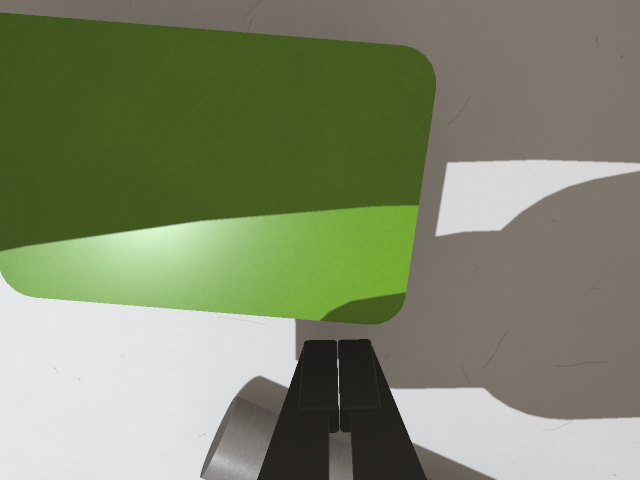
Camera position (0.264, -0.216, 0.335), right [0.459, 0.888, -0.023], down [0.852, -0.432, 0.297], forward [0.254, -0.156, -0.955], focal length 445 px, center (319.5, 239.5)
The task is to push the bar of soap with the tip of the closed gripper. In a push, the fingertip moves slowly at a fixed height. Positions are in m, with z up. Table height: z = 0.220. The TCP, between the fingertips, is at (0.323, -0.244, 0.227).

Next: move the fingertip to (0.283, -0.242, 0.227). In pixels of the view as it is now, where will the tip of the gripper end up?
(274, 223)

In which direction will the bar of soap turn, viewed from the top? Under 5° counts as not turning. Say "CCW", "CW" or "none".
CCW
